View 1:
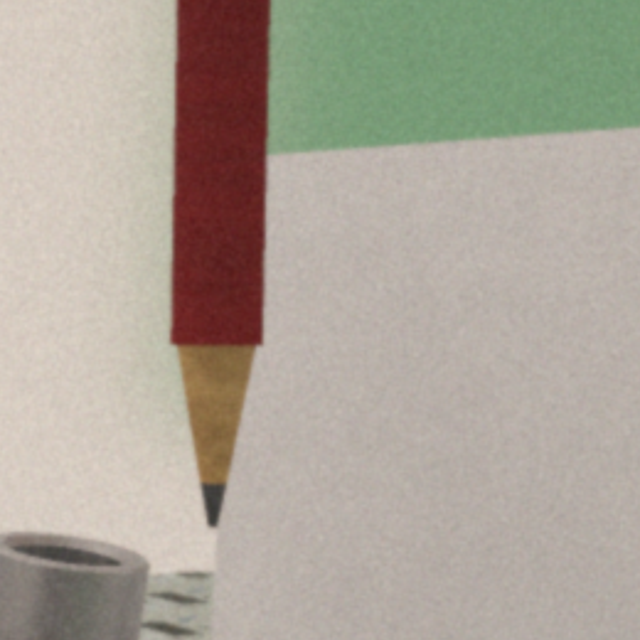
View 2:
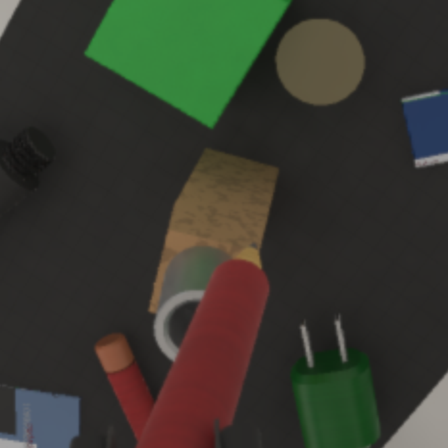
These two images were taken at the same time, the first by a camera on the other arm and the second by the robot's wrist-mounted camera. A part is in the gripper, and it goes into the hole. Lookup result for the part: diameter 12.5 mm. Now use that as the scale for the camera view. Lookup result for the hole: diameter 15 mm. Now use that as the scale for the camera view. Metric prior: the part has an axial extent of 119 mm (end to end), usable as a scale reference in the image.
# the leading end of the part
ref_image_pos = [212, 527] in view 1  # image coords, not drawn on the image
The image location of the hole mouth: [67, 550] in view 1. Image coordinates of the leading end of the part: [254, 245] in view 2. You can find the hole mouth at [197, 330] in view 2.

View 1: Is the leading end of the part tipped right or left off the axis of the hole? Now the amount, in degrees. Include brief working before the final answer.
Leading end at [212, 527]
50 mm back along its center line: [219, 175]
If it were straight, that would be at [263, 176]
The difference has a component of 43.5 px left
At about 7.52 px/mm, that's 43.5 / 7.52 = 5.8 mm
Its back end leans asin(5.8 / 50) = 7° that way, so its leading end points right
=> 7 degrees right
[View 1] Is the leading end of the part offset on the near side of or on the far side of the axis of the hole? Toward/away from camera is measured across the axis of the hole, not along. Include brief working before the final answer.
View 1: leading end at [212, 527], hole at [67, 550]
View 2: leading end at [254, 245], hole at [197, 330]
Let g be the gap along the axis, d the offset away from view 1's camera, and s the offset to the right in view 1
s ≈ 18.7 mm
In view 1 it looks 6.1 mm out along the axis: 0.98 g + 0.2 d - 0.01 s = 6.1
In view 2 it looks -21.4 mm out along the axis: 0.44 g - 0.84 d - 0.3 s = -21.4
Solving: g = 2.3 mm, d = 20.0 mm
=> Far side
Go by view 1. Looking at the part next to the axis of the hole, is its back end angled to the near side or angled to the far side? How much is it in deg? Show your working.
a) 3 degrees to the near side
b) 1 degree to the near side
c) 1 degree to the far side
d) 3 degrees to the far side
If it were straight, the part would be seen about 80° from end-on
It's seen about 83° from end-on
Its back end leans 83 - 80 = 3° to the far side, so its leading end points to the near side
=> d
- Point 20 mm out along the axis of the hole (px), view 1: [87, 404]
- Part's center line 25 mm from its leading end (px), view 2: [240, 284]
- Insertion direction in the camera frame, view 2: [0.08, -0.46, 0.88]
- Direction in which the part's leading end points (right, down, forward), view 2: [0.20, -0.44, 0.88]
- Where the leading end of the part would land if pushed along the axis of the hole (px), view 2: [254, 241]
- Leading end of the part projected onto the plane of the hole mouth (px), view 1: [210, 543]
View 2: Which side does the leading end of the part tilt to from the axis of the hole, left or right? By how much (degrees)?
7 degrees right
